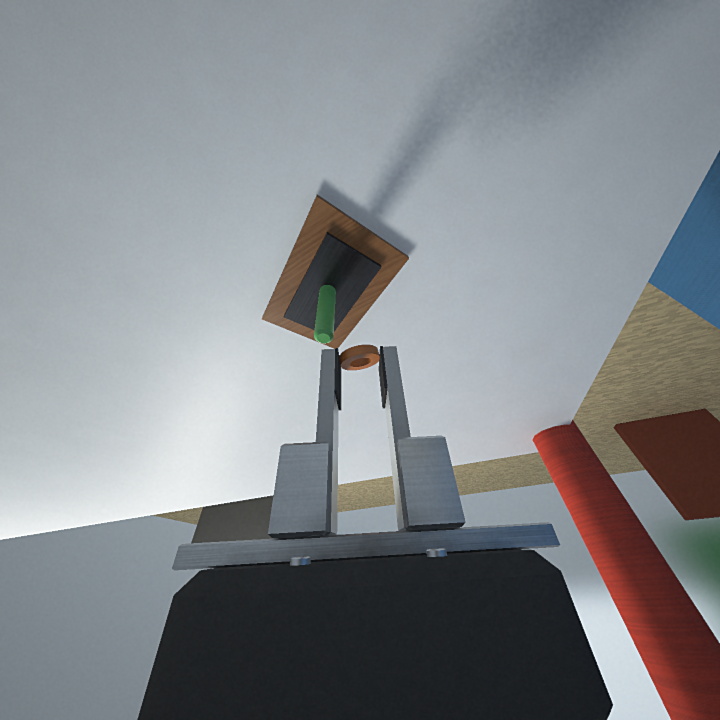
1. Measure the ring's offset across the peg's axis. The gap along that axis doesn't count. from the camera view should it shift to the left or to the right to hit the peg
to the left
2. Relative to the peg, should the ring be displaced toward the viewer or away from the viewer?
Toward the viewer
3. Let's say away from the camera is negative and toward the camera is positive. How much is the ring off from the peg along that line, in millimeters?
-4.0 mm
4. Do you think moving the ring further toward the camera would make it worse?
No
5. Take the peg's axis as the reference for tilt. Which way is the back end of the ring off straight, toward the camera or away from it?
Away from the camera, by 19°.
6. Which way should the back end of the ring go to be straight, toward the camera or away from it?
Toward the camera, by 19°.
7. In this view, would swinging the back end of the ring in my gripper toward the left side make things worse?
No
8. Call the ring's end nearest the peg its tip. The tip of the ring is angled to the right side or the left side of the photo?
It is angled to the left side.
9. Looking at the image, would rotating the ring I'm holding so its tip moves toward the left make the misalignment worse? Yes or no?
Yes
